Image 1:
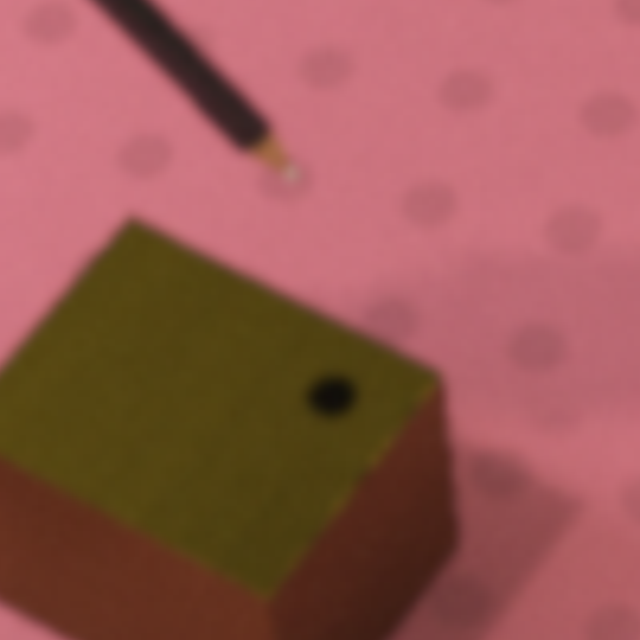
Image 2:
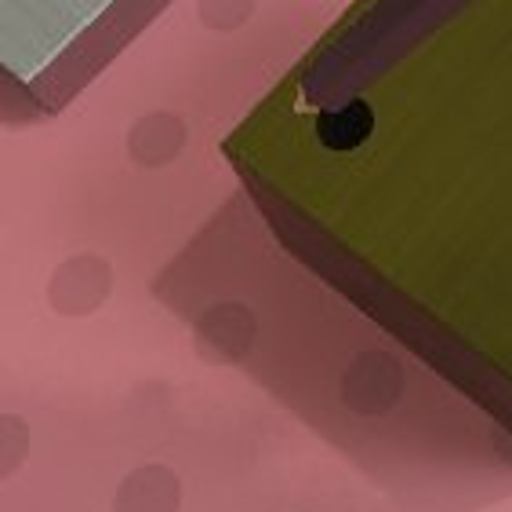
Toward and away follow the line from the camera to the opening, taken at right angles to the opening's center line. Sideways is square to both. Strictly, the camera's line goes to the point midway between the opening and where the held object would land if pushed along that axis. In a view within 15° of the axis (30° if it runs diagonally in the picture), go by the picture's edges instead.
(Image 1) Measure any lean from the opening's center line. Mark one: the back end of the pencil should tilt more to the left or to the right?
right

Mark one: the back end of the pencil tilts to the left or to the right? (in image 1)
left

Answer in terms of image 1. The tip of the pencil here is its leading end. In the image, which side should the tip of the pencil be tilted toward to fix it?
Left

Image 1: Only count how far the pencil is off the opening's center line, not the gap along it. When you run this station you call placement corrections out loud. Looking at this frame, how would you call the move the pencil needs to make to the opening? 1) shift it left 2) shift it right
2

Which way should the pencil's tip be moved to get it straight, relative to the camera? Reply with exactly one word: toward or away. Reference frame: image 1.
away

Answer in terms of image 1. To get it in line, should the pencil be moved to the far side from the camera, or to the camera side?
To the camera side, 11.6 mm.

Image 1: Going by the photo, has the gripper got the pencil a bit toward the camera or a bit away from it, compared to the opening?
A bit away from the camera, 11.6 mm.

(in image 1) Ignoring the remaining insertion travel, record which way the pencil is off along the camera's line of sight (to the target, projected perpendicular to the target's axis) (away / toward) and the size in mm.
Away, 11.6 mm
